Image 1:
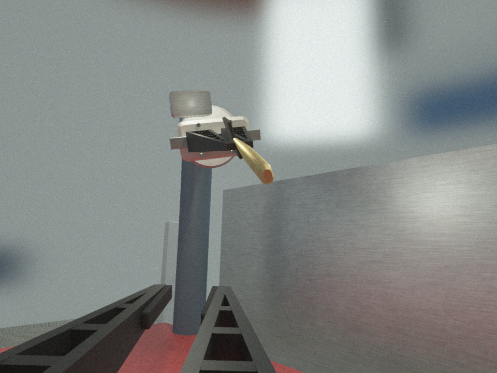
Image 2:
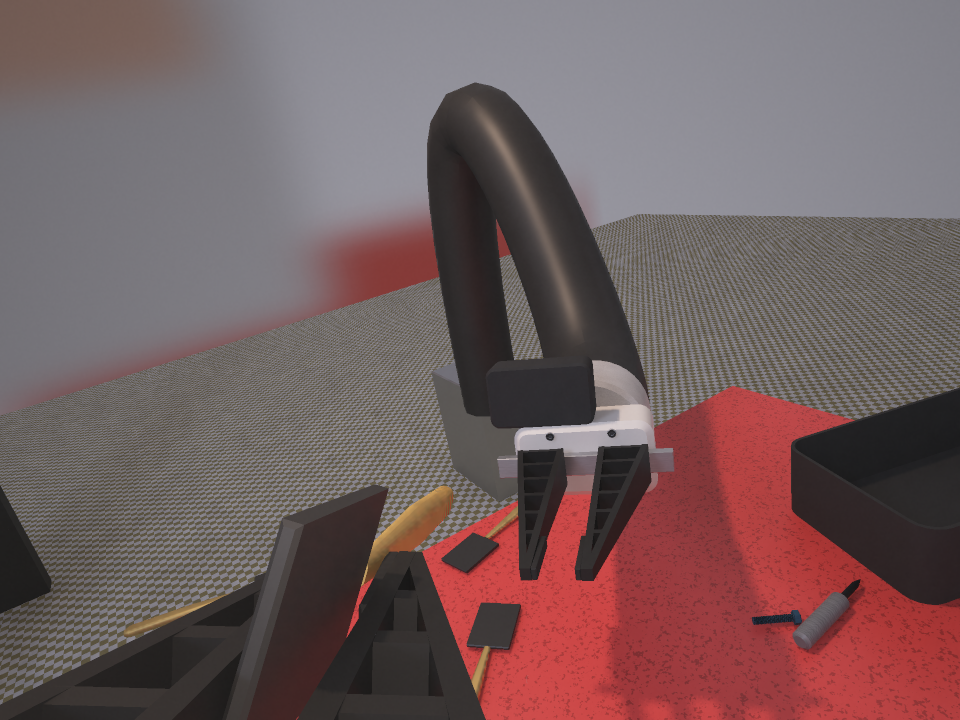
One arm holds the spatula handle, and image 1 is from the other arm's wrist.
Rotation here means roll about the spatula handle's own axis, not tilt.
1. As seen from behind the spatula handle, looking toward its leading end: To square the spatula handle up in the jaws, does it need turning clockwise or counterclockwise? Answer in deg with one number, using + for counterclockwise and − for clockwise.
14.2

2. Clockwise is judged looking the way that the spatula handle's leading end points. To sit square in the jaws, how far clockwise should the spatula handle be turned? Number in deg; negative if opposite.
-14.2

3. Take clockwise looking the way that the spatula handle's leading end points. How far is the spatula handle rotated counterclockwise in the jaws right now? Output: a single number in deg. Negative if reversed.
-14.2

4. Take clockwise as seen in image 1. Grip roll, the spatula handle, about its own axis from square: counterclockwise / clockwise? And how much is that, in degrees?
14.2° counterclockwise
